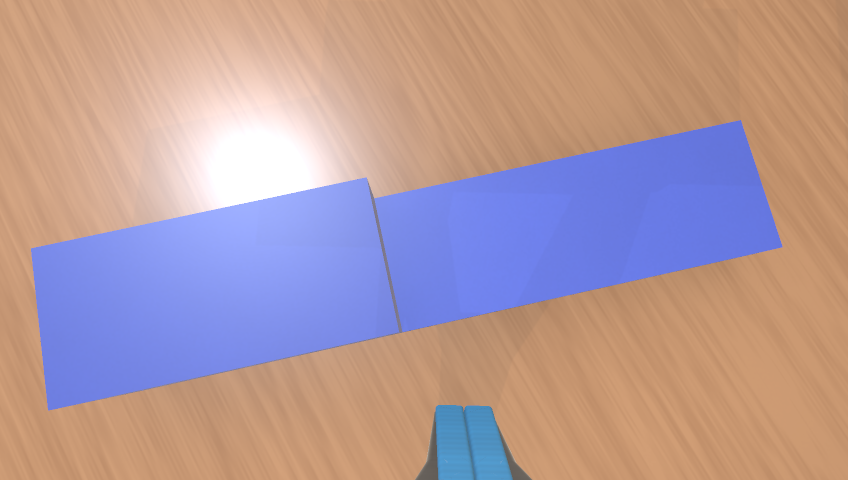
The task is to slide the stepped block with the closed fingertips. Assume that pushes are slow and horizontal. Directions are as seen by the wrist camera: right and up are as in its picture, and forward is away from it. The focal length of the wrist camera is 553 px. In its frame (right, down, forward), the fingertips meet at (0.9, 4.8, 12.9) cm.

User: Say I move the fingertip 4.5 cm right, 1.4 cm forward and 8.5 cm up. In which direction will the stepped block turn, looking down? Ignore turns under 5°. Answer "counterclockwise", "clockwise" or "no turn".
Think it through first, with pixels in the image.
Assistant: The push goes from (462, 443) to (633, 95).
In the image, it goes mostly up.
The center of mass is at (377, 268).
The push's line passes right of the center of mass.
Pushing up, right of the center of mass, turns it counterclockwise.
Answer: counterclockwise
